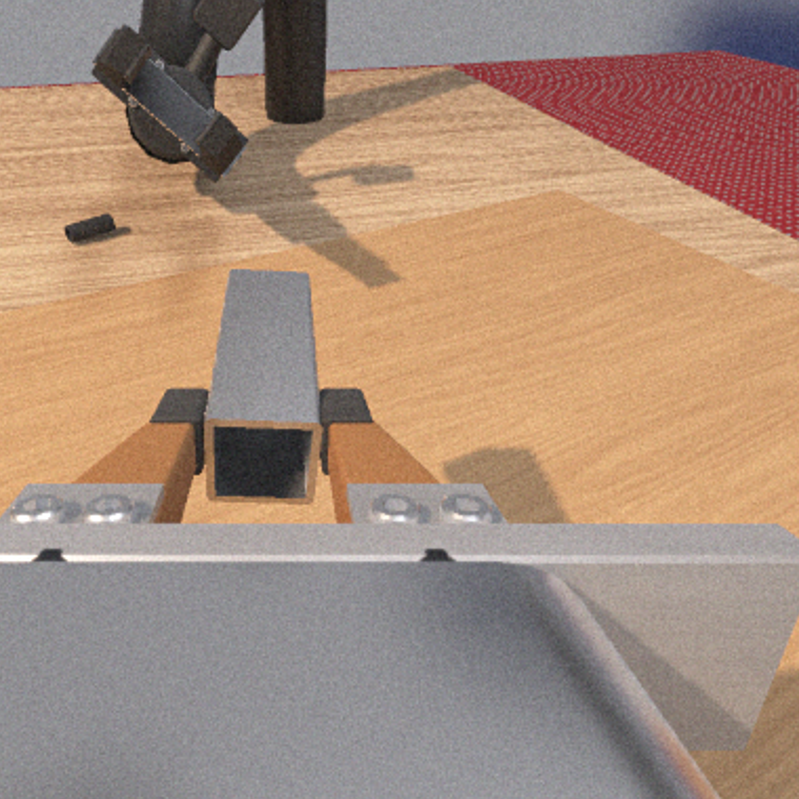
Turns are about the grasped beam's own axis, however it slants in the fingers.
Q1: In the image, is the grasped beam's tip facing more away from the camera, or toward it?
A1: Away
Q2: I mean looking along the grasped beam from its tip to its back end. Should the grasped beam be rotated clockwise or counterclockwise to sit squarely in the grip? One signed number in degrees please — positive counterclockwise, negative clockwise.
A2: -3
